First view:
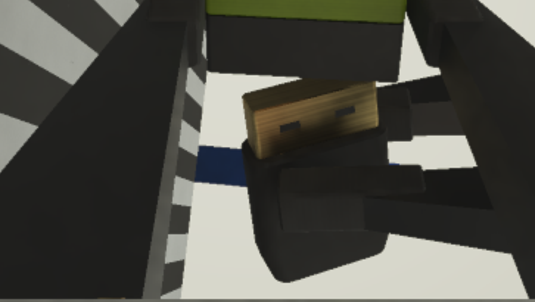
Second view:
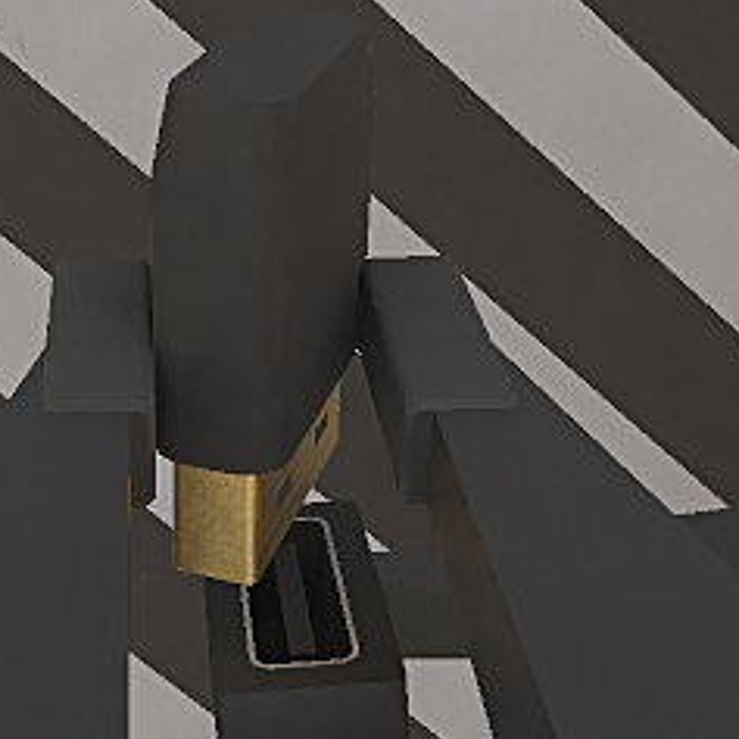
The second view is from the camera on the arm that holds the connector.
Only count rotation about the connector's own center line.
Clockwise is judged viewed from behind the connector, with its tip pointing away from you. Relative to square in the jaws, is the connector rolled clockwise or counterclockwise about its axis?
clockwise
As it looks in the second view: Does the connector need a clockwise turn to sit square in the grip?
no
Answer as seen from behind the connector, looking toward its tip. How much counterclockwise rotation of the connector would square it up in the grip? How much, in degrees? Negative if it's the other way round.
22.1
